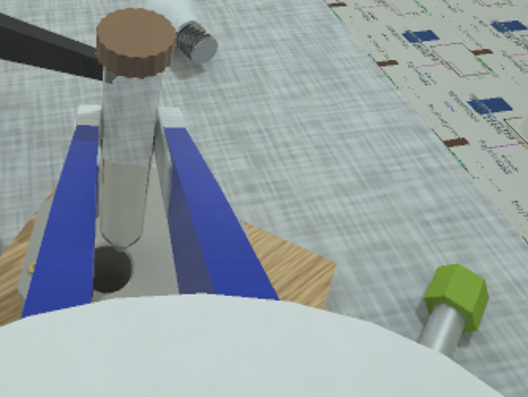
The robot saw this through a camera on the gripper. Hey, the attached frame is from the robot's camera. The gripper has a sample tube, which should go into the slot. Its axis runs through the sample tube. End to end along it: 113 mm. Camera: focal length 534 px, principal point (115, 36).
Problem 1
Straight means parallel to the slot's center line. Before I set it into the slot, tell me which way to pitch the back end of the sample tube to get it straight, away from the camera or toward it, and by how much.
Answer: Away from the camera by 2°

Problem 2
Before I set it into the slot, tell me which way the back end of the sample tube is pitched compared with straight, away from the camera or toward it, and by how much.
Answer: Toward the camera by 2°

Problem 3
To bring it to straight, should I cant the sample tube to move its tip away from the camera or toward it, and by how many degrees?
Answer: Tip toward the camera, 2°

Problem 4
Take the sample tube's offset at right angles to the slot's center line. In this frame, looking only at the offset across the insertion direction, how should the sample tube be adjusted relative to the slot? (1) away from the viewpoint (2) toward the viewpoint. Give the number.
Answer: 2

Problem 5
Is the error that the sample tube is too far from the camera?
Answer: Yes

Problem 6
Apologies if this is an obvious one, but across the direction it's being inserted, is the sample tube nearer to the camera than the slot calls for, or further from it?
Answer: further

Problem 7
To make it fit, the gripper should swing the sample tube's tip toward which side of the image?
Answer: Right

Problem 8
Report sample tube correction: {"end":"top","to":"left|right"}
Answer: {"end":"top","to":"left"}

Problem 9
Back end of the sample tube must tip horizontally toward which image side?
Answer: Left

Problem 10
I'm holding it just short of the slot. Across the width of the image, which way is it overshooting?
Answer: To the right.

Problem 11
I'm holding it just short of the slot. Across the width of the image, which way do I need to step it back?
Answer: To the left.
